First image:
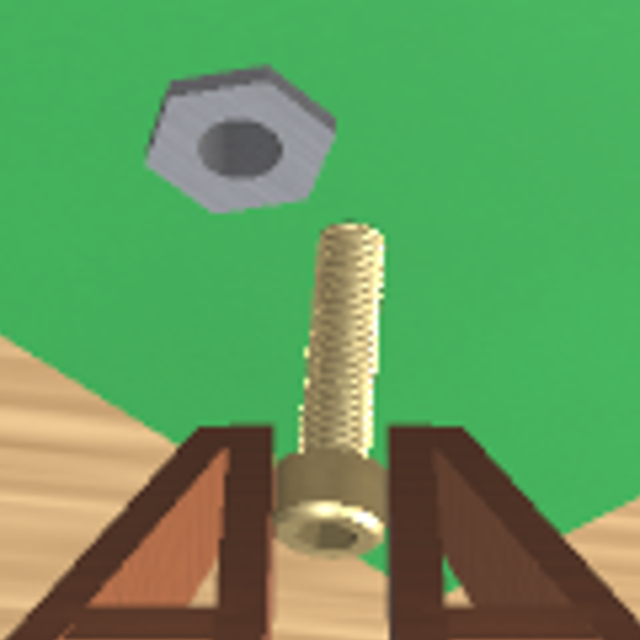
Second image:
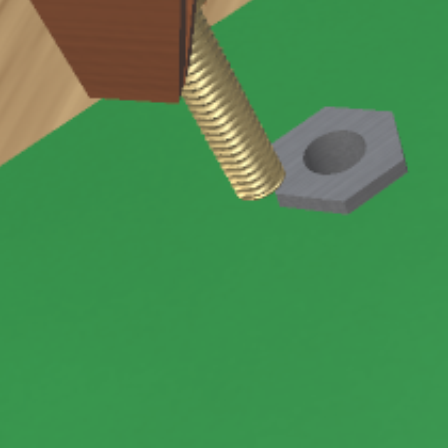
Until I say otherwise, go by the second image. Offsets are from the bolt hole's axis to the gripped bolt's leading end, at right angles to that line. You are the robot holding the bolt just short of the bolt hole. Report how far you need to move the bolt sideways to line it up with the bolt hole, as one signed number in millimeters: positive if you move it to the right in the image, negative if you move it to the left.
+5.8 mm

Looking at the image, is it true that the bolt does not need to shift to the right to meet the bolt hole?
No

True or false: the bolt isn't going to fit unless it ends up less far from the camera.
False

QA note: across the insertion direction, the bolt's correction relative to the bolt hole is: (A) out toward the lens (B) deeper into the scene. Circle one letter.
B

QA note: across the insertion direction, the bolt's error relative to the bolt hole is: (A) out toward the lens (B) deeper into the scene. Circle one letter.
A

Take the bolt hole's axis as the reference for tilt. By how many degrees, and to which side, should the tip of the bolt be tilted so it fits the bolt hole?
7° to the left

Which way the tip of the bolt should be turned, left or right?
It should be turned to the left.

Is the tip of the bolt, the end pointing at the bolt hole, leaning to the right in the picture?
Yes

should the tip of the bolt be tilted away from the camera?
yes

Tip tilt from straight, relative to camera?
7° toward the camera.
